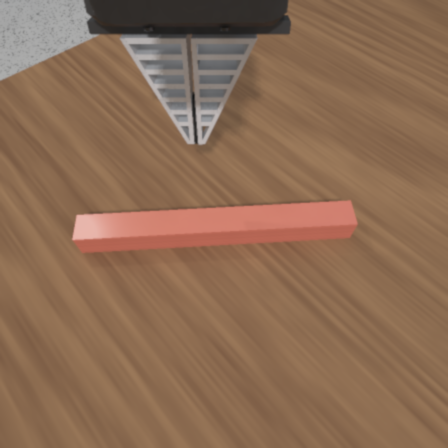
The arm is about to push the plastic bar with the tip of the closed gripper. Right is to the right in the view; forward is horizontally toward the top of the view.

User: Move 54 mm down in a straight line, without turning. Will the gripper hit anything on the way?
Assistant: No.
